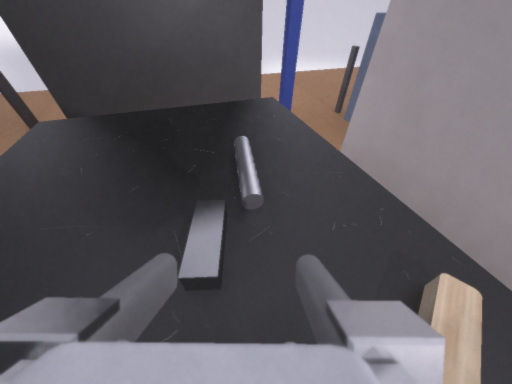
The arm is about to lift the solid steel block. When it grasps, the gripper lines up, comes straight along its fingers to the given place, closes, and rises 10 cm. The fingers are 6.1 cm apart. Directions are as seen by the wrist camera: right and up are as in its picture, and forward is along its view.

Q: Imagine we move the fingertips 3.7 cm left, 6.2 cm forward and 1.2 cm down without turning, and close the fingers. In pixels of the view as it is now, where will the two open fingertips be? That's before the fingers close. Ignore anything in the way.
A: (162, 256) and (235, 257)

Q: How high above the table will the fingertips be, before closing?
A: 1.2 cm

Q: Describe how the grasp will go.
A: It's held firmly, and lifts cleanly.
